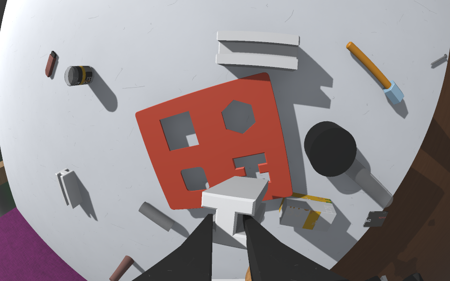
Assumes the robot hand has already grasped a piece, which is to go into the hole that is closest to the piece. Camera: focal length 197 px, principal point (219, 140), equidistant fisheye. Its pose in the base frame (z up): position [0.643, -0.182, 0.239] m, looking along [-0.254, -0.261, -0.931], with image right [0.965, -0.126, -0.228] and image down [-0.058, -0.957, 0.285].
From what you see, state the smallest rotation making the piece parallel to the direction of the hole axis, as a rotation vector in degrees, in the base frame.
[19, 5, 0]

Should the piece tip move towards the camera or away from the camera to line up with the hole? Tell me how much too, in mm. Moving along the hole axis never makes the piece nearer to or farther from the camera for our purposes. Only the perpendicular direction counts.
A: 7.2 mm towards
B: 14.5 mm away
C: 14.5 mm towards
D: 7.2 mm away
A

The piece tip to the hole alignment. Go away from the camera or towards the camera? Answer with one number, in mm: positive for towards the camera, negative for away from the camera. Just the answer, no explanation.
+7.2

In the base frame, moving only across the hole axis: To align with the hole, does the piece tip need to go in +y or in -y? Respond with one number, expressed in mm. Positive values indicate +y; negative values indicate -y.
+7.5

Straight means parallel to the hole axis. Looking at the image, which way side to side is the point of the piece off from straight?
Right

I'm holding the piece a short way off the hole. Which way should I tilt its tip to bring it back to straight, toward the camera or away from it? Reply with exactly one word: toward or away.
toward

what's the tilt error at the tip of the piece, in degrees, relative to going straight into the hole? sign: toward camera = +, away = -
-18°

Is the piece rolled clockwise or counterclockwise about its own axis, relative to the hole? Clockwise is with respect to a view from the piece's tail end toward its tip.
Clockwise

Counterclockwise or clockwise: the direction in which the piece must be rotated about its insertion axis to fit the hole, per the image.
counterclockwise

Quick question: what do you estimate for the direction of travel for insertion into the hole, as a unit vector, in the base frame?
[0.00, 0.00, -1.00]

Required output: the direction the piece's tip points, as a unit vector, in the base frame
[0.08, -0.33, -0.94]

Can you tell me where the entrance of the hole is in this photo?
(252, 170)

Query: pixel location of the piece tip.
(250, 194)

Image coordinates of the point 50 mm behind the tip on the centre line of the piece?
(234, 212)

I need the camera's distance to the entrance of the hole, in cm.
19.1 cm

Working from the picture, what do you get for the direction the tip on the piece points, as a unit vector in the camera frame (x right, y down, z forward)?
[0.33, 0.04, 0.94]

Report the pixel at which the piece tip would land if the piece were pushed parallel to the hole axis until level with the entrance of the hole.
(253, 177)

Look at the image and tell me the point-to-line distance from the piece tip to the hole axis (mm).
7.5 mm
